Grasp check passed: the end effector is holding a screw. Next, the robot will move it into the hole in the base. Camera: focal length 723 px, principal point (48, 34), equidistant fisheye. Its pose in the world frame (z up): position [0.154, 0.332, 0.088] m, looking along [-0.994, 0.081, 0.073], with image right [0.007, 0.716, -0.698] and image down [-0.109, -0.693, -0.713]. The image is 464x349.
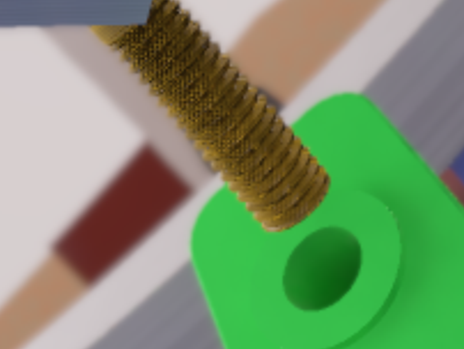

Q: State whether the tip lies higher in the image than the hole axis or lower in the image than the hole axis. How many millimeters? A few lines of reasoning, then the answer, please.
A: Tip at (298, 203), hole at (321, 268)
Gap along the axis ≈ 9.1 mm
Pushed straight in, it lands at (336, 235)
Its miss has a component of 35.1 px up in the image
Scale that way ≈ 8.25 px/mm
Offset = 35.1 / 8.25 = 4.3 mm
=> higher, 4.3 mm
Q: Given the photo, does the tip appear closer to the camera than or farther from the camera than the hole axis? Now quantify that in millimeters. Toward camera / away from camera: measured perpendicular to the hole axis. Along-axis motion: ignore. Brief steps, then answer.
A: Tip at (298, 203), hole at (321, 268)
Gap along the axis ≈ 9.1 mm
Pushed straight in, it lands at (336, 235)
Its miss has a component of 8.4 px farther from the camera
Scale that way ≈ 6.08 px/mm
Offset = 8.4 / 6.08 = 1.4 mm
=> farther, 1.4 mm
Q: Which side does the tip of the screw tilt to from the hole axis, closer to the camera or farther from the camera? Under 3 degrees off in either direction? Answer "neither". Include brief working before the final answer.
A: If it were straight, the screw would be seen about 44° from end-on
It's seen about 66° from end-on
Its rear end leans 66 - 44 = 22° farther from the camera, so its tip points closer to the camera
=> closer
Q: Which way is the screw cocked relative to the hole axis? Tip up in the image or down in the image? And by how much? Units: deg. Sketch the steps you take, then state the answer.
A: Tip at (298, 203)
20 mm back along its center line: (188, 74)
If it were straight, that would be at (189, 113)
The difference has a component of 33.2 px up in the image
At about 9.64 px/mm, that's 33.2 / 9.64 = 3.4 mm
Its rear end leans asin(3.4 / 20) = 10° that way, so its tip points down in the image
=> down, 10 degrees
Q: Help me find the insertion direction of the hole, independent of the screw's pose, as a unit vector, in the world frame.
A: [-0.43, 0.15, -0.89]
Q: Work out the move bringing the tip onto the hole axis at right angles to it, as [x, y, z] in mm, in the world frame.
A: [0.8, -4.2, -1.1]
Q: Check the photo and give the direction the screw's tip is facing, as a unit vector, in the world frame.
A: [-0.10, -0.04, -0.99]
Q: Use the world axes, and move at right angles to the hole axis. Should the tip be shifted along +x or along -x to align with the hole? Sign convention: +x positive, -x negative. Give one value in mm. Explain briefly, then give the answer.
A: Move down in the image ≈ 4.2 mm, along [-0.10, -0.99, -0.12]
Move farther from the camera ≈ -1.4 mm, along [-0.90, 0.03, 0.44]
x: 4.2 × -0.1 + -1.4 × -0.9 = 0.8 mm
=> +0.8
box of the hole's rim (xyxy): [282, 226, 361, 311]
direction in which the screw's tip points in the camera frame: [0.66, 0.75, 0.02]
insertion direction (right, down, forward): [0.73, 0.57, 0.37]
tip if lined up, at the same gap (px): (281, 237)
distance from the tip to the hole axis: 4.5 mm
